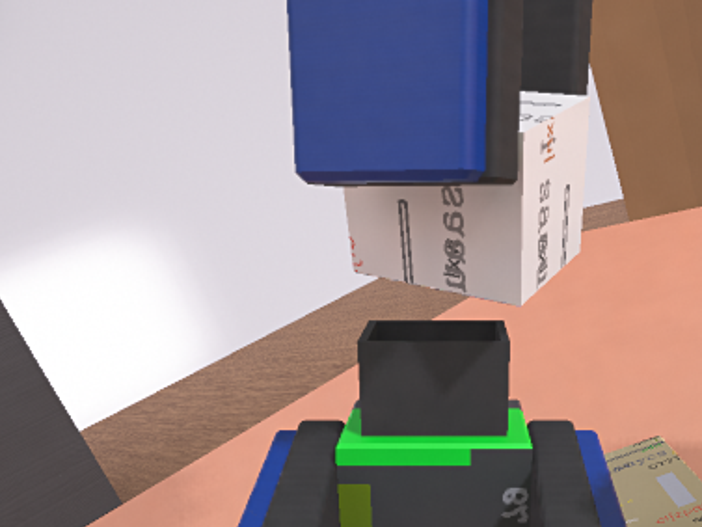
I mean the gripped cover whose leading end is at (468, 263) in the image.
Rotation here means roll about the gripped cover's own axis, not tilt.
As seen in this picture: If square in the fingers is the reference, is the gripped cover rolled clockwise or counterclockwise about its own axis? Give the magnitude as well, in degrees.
clockwise, 6.6°

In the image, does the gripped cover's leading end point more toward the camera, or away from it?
away

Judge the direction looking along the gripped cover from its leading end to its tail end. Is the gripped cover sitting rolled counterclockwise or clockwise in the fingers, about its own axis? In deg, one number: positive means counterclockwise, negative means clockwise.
+6.6
